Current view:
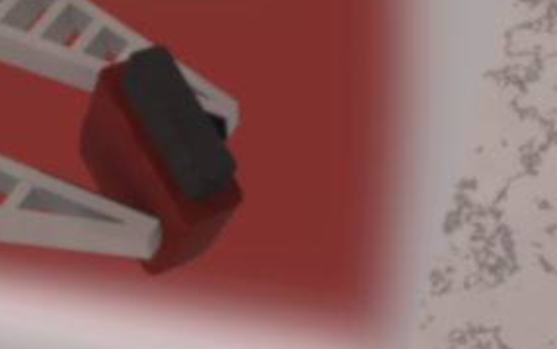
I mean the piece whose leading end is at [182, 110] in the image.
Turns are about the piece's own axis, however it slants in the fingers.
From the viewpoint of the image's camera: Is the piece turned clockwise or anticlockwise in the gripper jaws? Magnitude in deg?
31° clockwise

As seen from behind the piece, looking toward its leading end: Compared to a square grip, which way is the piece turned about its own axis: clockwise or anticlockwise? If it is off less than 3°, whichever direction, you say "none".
Anticlockwise

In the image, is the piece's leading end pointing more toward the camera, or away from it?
Toward

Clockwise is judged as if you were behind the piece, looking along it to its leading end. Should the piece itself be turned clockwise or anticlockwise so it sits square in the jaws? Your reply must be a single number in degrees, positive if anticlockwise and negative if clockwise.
-31
